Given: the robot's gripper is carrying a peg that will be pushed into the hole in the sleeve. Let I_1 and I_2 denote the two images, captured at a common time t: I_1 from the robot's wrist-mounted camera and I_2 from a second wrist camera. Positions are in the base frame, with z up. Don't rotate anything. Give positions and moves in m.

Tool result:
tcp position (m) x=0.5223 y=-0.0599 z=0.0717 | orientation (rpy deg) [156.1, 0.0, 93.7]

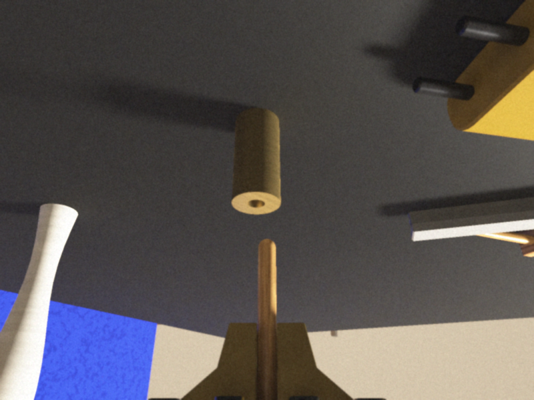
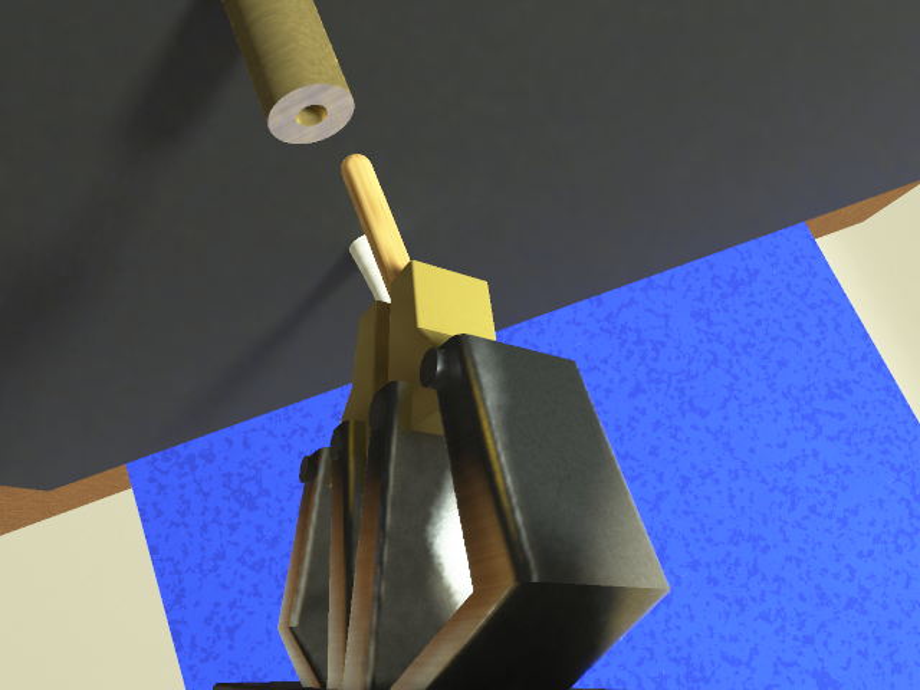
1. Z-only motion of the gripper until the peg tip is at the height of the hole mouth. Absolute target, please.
x=0.5223 y=-0.0599 z=0.0604
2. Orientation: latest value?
[156.1, 0.0, 93.7]
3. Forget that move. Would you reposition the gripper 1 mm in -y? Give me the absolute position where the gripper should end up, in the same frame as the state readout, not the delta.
x=0.5223 y=-0.0609 z=0.0717
